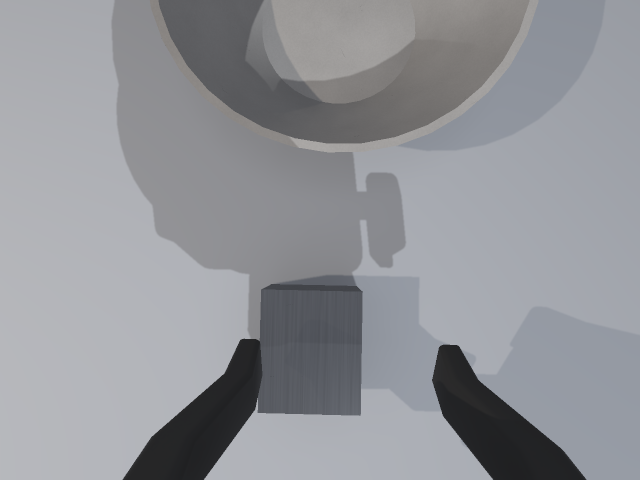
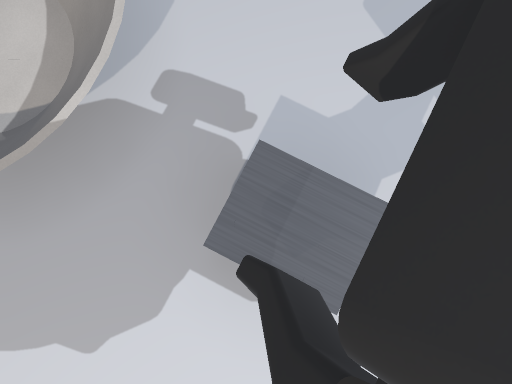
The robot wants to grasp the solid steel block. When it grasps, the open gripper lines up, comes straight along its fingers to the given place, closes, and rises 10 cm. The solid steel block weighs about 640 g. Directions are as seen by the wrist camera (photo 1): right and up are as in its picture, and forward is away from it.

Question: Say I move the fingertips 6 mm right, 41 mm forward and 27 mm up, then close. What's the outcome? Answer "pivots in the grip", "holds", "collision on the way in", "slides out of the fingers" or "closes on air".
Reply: collision on the way in

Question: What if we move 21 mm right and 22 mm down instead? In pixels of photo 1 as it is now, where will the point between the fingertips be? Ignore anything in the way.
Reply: (401, 418)

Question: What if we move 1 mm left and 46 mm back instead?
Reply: (357, 415)
